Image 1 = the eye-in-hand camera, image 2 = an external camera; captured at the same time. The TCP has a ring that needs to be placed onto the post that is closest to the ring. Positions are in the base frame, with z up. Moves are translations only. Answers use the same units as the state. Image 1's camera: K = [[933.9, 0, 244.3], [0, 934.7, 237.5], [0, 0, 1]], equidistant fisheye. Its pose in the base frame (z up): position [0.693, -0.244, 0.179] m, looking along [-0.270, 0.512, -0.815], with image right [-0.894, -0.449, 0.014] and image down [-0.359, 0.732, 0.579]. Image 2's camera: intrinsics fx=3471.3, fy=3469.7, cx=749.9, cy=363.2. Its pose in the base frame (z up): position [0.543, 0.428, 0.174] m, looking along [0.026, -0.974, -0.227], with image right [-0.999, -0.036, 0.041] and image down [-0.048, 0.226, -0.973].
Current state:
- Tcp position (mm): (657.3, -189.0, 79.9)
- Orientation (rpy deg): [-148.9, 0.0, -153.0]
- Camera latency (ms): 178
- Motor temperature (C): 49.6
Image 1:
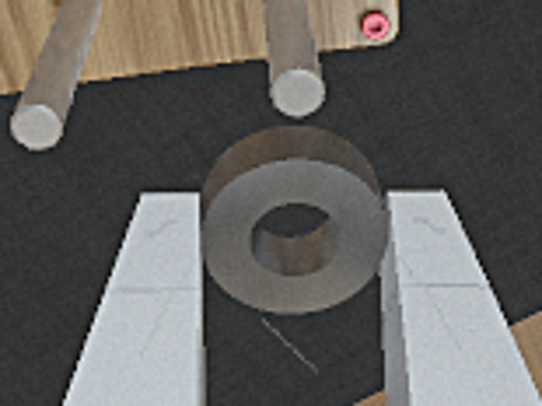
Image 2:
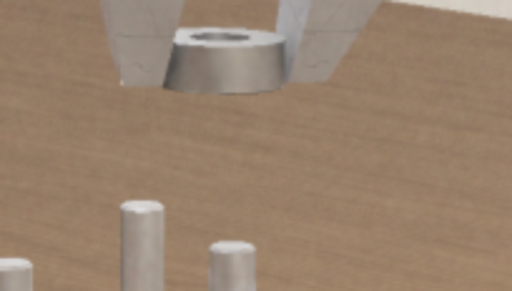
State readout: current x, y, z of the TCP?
(657.3, -189.0, 79.9)

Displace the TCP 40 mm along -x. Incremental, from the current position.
(-40.0, 0.0, 0.0)
